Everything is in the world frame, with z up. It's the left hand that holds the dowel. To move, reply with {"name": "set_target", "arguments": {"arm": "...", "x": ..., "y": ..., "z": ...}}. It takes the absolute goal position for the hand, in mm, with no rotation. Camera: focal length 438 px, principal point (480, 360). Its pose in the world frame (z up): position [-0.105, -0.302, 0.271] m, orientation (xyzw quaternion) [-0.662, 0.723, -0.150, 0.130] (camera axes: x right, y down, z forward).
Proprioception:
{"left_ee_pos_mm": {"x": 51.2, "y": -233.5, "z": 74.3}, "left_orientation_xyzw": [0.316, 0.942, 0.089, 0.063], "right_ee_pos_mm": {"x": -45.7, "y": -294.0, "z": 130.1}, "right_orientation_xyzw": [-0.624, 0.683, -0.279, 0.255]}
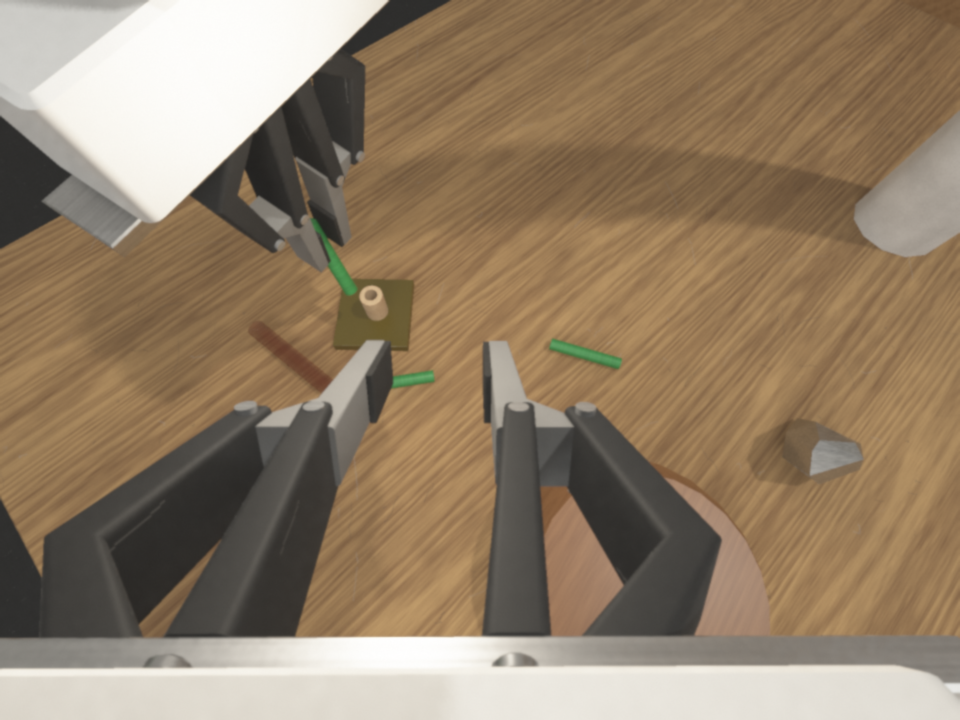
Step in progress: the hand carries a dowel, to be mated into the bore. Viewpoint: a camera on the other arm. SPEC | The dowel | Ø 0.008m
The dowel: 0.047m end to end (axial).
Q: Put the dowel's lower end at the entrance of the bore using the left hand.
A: {"name": "set_target", "arguments": {"arm": "left", "x": 58.4, "y": -241.2, "z": 56.8}}
